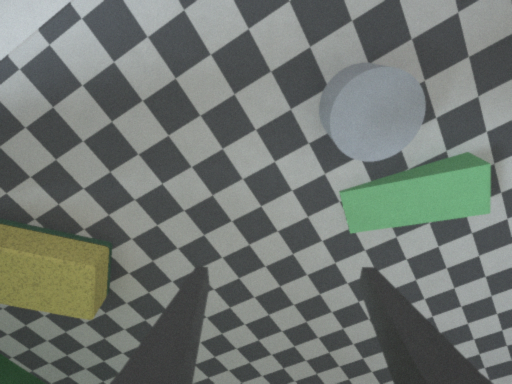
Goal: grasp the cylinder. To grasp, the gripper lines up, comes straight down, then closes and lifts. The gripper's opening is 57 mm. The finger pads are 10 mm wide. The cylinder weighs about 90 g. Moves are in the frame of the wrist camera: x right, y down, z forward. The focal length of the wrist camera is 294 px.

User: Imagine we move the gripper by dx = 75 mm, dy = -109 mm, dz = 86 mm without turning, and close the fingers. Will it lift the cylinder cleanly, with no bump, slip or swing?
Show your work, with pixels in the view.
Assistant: Open fingertips: (341, 75) and (426, 75)
Their height above the table: 11 mm
Way in: a finger hits the cylinder at (346, 87).
Answer: No

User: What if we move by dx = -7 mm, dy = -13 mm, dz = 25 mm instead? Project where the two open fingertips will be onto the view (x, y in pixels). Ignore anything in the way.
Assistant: (203, 232) and (326, 232)

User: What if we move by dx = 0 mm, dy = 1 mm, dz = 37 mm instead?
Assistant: (220, 255) and (334, 256)

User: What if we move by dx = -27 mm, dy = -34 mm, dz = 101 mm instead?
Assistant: (193, 188) and (273, 188)

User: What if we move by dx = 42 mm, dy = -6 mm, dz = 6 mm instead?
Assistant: (316, 256) and (460, 256)
